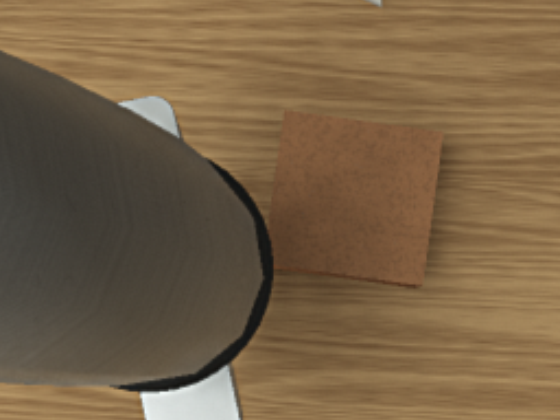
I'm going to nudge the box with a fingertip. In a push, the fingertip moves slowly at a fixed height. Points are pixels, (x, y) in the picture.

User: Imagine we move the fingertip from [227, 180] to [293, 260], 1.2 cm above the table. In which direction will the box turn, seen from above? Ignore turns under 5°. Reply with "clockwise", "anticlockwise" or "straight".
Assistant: anticlockwise
